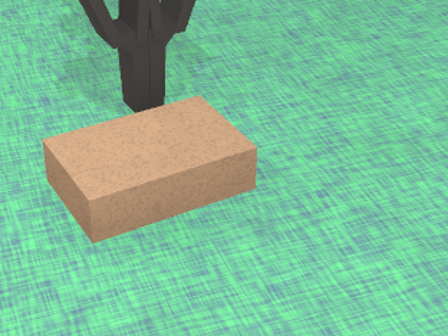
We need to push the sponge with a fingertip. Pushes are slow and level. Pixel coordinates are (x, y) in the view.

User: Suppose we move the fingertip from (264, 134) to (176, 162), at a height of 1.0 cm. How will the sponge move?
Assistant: It slides along with almost no turn.
